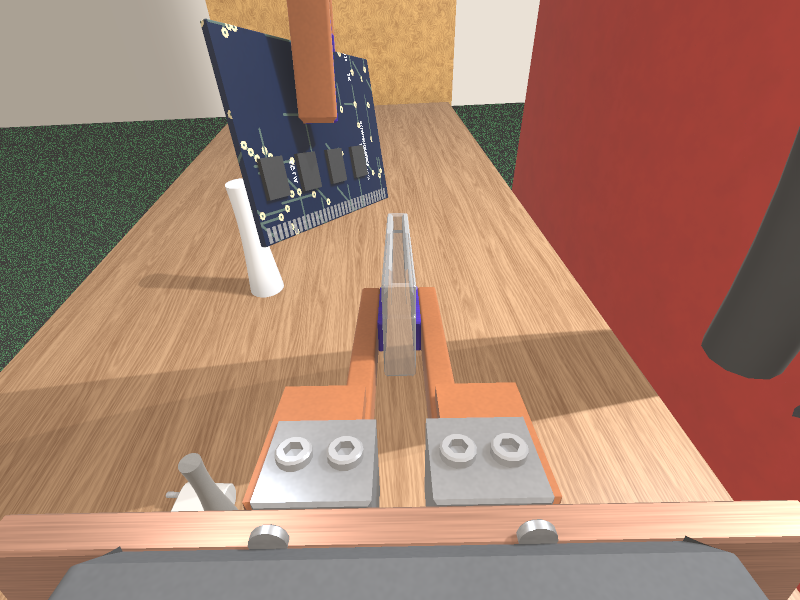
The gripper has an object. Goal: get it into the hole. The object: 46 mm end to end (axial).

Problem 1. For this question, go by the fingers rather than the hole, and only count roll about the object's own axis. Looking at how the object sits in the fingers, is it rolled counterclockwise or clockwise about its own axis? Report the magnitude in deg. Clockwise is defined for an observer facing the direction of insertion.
clockwise, 29°

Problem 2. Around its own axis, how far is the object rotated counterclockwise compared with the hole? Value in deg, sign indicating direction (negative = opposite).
-23

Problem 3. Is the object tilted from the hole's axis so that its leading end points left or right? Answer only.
right

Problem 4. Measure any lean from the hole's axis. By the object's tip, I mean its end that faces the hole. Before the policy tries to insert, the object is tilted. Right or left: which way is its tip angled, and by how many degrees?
Right, 7 degrees

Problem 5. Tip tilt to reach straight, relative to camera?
4° away from the camera.

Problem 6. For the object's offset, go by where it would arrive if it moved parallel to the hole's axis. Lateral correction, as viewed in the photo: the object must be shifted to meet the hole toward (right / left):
Right

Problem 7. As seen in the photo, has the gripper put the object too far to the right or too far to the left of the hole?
It has put it too far to the left.

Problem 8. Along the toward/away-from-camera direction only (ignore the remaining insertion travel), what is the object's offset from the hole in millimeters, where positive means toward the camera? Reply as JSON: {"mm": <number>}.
{"mm": -5.4}

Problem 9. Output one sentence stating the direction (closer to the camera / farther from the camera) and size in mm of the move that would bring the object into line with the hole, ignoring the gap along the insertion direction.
Move it 5.4 mm closer to the camera.

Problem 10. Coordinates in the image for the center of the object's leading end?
(339,216)

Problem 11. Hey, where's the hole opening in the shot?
(397,239)

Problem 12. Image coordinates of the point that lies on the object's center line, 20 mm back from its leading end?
(325,147)

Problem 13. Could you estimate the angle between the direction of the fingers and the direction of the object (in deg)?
8°

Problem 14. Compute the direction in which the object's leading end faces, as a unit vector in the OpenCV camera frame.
[0.15, 0.93, 0.35]

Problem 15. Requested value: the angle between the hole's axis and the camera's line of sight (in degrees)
75°

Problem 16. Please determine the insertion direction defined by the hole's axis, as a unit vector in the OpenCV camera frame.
[0.01, 0.92, 0.40]

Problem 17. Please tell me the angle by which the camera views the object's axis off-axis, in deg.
82°

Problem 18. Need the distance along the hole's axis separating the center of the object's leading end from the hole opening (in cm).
0.61 cm

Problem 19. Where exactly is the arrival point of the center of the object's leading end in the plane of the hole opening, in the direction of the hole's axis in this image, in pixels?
(341,236)

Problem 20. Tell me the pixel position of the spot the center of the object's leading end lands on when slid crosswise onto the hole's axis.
(397,219)
